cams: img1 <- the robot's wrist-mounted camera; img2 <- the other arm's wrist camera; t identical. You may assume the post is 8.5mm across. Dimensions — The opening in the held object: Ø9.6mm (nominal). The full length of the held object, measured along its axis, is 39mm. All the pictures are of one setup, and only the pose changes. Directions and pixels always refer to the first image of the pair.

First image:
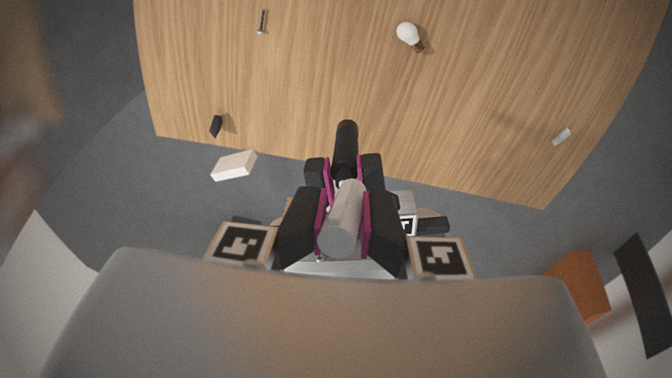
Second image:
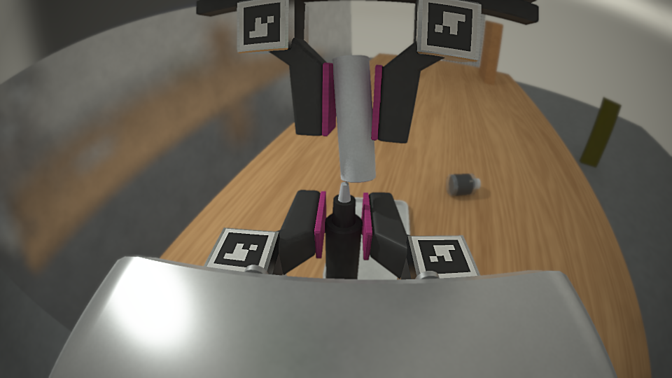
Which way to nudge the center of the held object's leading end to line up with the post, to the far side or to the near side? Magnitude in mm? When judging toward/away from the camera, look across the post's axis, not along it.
1.9 mm to the far side
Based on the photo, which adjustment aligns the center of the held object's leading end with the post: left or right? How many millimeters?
4.1 mm left
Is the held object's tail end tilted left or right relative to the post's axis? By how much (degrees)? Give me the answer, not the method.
7° left
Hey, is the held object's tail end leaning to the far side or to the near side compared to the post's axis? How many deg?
12° to the near side
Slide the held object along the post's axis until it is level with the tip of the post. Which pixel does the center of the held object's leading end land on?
[352, 188]
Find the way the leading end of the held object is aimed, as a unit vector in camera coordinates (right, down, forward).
[0.18, -0.39, 0.90]

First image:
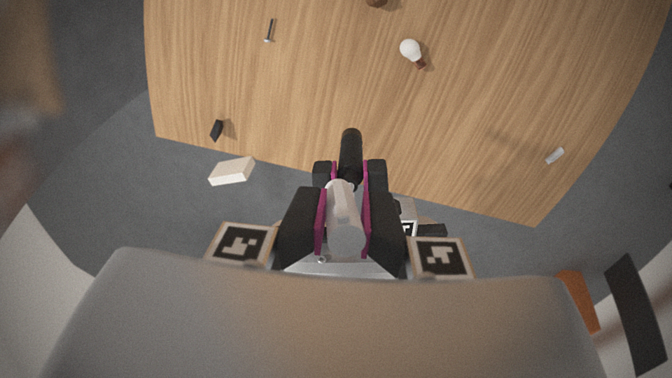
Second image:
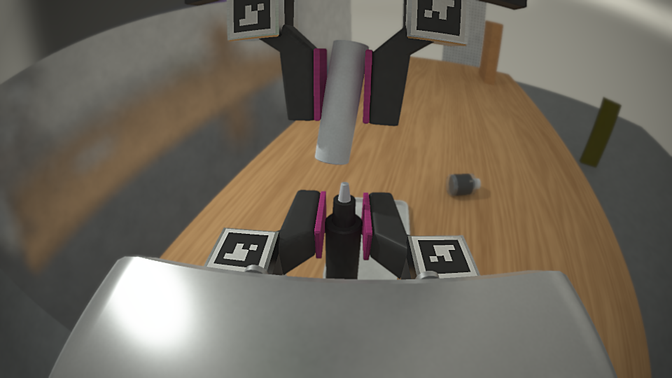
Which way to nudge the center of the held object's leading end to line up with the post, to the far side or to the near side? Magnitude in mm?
4.7 mm to the far side
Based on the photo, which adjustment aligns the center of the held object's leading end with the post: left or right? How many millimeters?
5.2 mm right
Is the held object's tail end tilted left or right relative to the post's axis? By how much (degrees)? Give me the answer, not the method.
7° right
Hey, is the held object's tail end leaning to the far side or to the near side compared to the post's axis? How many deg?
11° to the near side
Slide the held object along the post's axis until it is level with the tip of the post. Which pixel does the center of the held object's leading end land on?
[338, 183]
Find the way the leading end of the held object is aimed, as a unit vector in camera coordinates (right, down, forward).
[-0.07, -0.37, 0.93]
